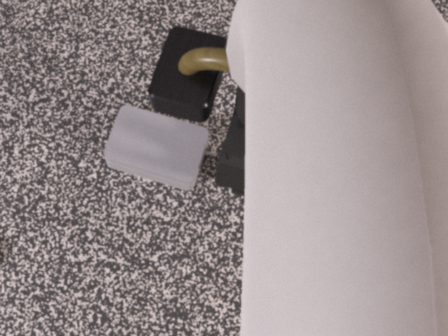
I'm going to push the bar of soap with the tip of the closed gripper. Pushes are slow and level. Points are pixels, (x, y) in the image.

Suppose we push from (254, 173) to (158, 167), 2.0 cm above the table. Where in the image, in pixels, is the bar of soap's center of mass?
(156, 147)

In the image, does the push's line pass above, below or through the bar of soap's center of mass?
Below it

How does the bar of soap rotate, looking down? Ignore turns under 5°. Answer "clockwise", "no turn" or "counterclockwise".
clockwise
